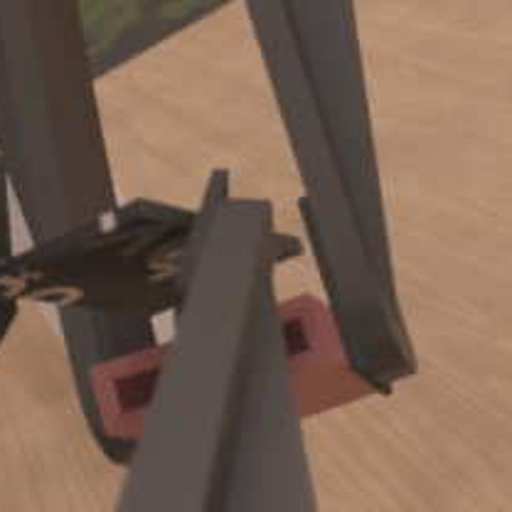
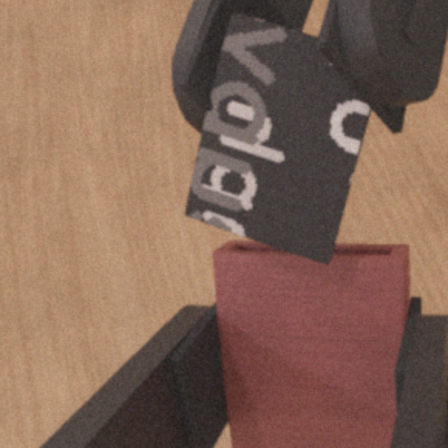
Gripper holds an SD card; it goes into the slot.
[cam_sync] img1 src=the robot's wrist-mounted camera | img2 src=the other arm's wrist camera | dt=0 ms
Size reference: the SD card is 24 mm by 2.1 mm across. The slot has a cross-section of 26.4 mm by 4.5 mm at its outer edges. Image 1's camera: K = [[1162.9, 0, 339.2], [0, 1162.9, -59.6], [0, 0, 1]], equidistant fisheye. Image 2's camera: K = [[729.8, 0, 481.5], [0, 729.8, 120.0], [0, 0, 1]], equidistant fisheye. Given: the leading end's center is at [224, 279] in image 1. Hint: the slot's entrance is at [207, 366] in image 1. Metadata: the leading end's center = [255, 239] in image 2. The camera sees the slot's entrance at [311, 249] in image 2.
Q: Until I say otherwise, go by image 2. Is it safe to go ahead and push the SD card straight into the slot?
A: No. Swing the SD card's tail end 15.2° to the left and 6.7° further from the camera, pivoting on its leading end. Move the SD card 8.7 mm to the right and 7.2 mm further from the camera. Then push it straight in.
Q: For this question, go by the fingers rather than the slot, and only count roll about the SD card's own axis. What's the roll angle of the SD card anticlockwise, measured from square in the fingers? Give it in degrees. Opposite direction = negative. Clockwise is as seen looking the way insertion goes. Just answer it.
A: 20.9
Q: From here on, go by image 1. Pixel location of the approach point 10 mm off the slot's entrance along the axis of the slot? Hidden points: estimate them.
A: [180, 358]
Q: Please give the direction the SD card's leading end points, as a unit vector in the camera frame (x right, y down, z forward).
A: [0.47, 0.34, 0.81]
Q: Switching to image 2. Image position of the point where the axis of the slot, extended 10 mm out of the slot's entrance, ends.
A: [309, 188]
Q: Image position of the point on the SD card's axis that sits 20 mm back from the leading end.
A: [286, 113]
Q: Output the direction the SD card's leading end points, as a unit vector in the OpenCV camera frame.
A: [-0.28, 0.95, 0.09]
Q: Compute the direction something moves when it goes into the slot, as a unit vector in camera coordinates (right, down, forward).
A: [0.00, 1.00, 0.06]
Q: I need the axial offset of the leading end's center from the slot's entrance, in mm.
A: 3.5
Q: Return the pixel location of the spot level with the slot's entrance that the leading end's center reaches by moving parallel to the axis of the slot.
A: [257, 261]
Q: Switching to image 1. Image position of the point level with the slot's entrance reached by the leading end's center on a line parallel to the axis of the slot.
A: [232, 283]
